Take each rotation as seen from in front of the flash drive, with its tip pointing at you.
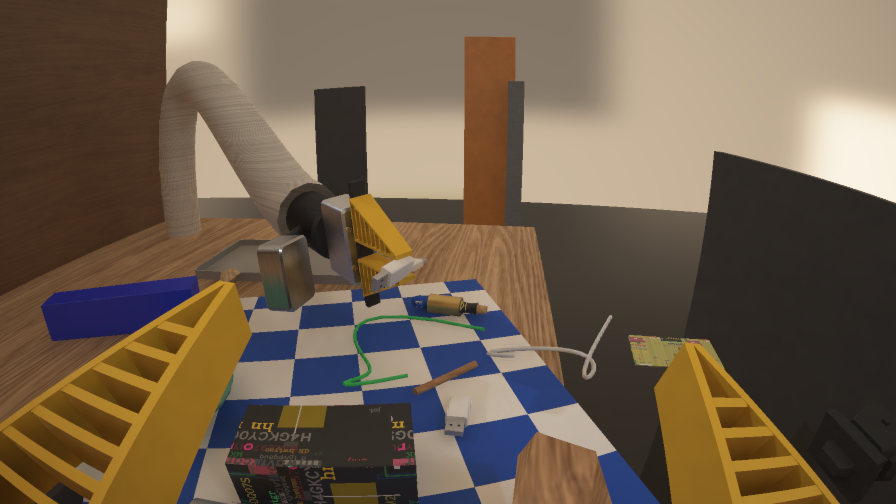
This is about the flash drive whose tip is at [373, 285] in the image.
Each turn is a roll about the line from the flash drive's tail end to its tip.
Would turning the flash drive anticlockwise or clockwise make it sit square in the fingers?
anticlockwise

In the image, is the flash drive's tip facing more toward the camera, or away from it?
toward

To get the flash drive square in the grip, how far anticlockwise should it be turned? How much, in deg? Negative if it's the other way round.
+21
